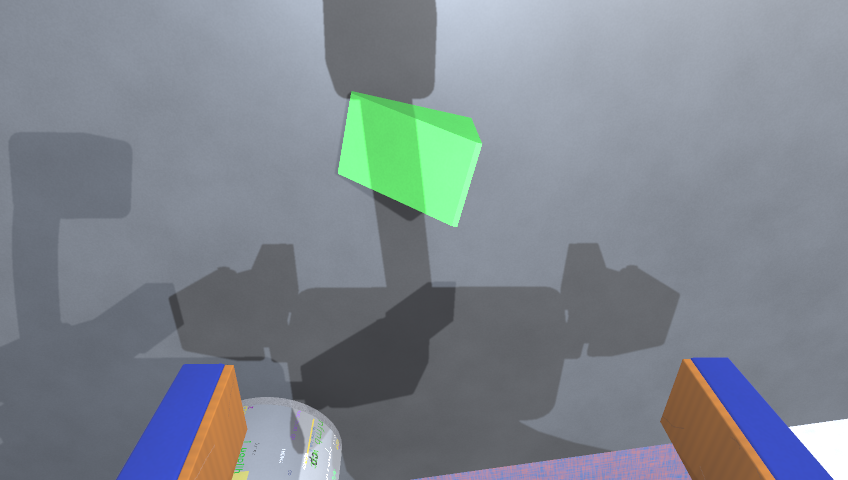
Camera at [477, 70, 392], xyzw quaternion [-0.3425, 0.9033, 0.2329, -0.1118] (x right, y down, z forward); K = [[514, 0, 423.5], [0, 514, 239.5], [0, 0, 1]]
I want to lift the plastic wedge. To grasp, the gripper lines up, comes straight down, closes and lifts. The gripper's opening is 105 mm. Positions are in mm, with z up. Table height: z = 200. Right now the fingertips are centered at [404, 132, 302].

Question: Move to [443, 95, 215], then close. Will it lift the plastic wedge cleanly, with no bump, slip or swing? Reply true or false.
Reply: false

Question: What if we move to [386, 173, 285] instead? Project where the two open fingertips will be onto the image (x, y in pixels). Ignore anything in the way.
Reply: [234, 454] and [569, 447]

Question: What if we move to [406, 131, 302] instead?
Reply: [238, 391] and [670, 384]

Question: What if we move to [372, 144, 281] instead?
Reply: [330, 413] and [665, 407]

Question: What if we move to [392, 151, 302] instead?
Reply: [240, 458] and [635, 450]
